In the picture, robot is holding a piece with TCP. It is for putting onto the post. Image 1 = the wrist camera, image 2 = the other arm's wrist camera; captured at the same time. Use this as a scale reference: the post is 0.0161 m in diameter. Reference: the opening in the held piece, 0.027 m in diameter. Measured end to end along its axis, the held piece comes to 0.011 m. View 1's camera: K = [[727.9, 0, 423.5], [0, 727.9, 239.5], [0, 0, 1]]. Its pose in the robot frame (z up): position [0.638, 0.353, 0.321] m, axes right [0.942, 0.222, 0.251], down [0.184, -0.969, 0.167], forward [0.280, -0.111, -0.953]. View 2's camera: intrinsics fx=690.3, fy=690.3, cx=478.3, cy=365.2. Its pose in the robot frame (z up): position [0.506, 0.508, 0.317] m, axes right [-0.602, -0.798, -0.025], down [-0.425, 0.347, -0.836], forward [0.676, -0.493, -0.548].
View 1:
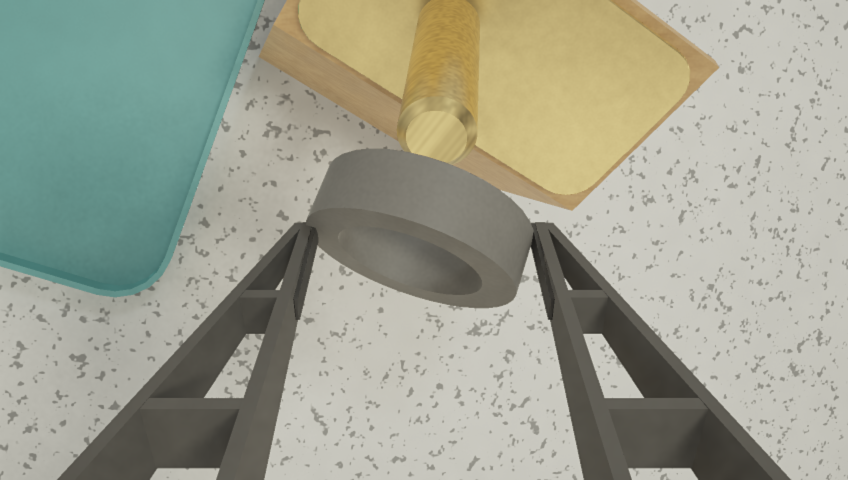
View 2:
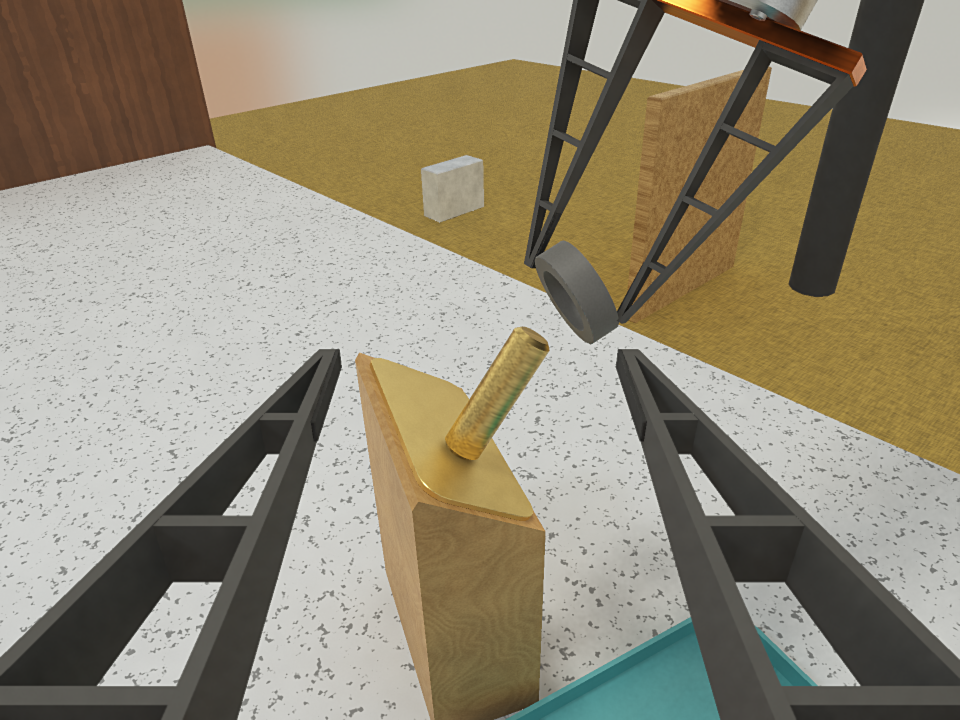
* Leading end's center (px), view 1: (429, 207)
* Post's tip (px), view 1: (436, 138)
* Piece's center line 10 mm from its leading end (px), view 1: (412, 255)
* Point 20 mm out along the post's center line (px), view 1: (429, 197)
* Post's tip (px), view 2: (534, 335)
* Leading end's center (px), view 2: (563, 301)
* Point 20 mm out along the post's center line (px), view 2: (563, 291)
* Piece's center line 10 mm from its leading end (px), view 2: (585, 287)
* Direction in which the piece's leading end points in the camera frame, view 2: [-0.84, 0.54, -0.06]
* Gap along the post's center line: 16 mm
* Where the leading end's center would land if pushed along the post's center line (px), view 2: (540, 335)
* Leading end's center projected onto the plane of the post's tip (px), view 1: (434, 160)

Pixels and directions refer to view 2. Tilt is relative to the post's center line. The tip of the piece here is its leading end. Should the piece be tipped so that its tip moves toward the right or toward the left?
Its tip should move toward the right.

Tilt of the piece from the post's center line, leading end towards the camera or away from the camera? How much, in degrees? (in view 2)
22.8 deg towards

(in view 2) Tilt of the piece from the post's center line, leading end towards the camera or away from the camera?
Towards

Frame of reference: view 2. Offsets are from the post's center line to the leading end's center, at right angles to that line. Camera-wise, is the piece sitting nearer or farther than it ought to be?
farther

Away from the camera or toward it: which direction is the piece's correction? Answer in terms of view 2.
Toward the camera.
